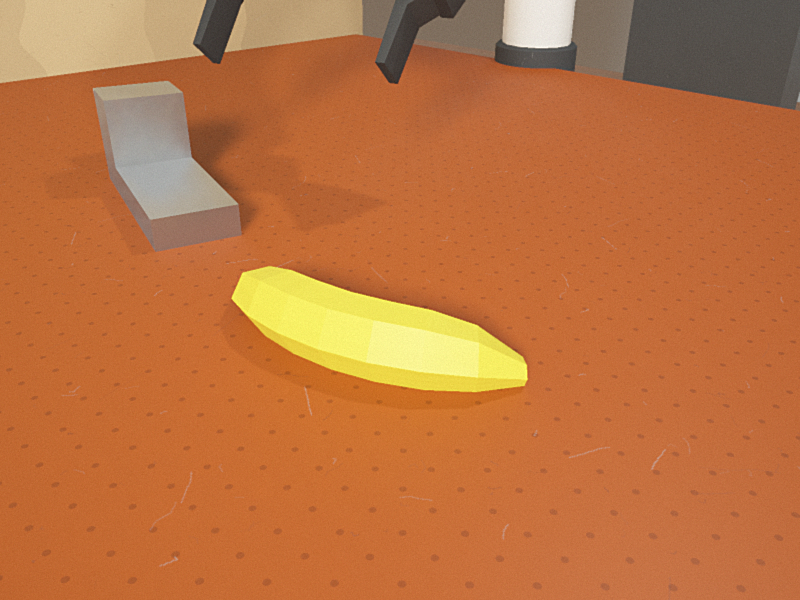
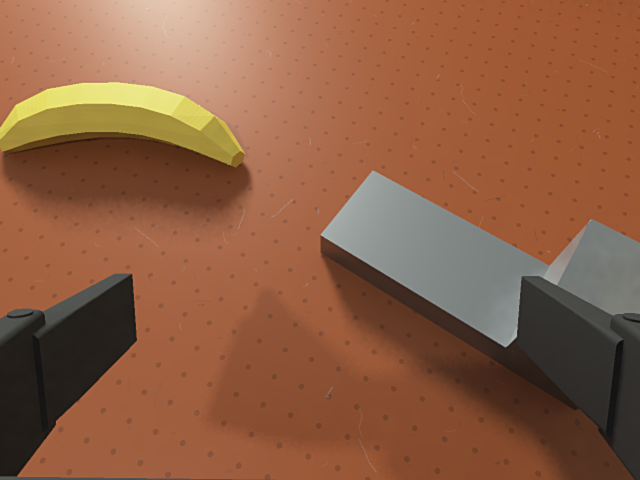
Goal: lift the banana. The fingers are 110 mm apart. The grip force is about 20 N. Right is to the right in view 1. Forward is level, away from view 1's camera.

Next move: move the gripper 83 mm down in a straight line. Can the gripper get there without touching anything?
No
